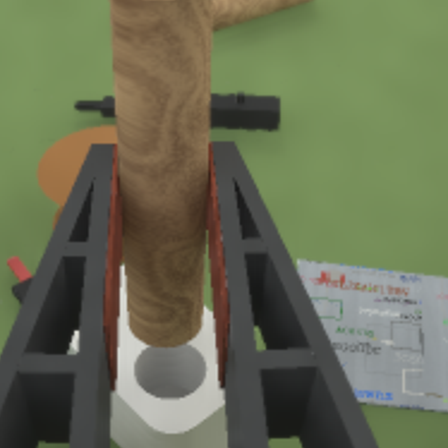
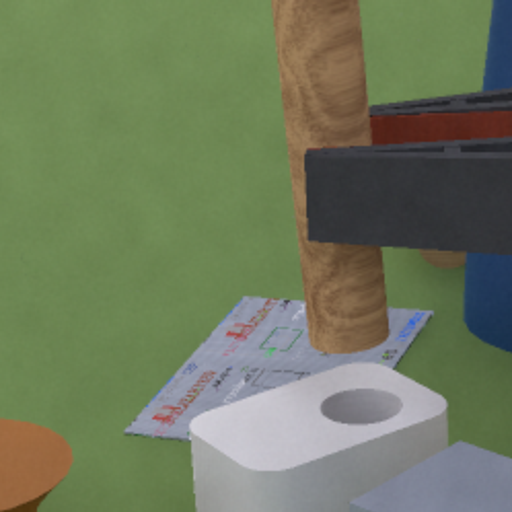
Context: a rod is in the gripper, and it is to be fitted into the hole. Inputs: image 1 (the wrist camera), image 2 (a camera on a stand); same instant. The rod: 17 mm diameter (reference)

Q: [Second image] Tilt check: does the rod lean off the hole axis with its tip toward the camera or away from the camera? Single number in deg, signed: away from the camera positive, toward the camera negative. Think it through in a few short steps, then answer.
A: Tip at x=349, y=337
50 mm back along its center line: x=326, y=111
If it were straight, that would be at x=341, y=111
The difference has a component of 0.9 px away from the camera
At about 1.59 px/mm, that's 0.9 / 1.59 = 0.6 mm
Its top leans asin(0.6 / 50) = 1° that way, so its tip points toward the camera
So: -1

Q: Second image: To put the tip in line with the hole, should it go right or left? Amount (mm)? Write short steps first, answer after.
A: Tip at x=349, y=337, hole at x=361, y=406
Gap along the axis ≈ 17.0 mm
Pushed straight in, it lands at x=351, y=408
Its miss has a component of 9.5 px left
Scale that way ≈ 4.67 px/mm
Offset = 9.5 / 4.67 = 2.0 mm
So: right, 2.0 mm

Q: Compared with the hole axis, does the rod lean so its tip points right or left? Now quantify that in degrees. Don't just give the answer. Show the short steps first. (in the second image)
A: Tip at x=349, y=337
50 mm back along its center line: x=326, y=111
If it were straight, that would be at x=341, y=111
The difference has a component of 15.2 px left
At about 5.03 px/mm, that's 15.2 / 5.03 = 3.0 mm
Its top leans asin(3.0 / 50) = 3° that way, so its tip points right
So: right, 3°
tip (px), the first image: x=165, y=319
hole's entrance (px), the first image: x=170, y=368
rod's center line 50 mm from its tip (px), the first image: x=163, y=133
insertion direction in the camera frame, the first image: [0.02, 0.79, 0.62]
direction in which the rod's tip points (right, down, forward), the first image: [0.02, 0.82, 0.57]
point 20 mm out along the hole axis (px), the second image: x=358, y=322
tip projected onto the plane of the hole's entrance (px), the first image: x=166, y=362
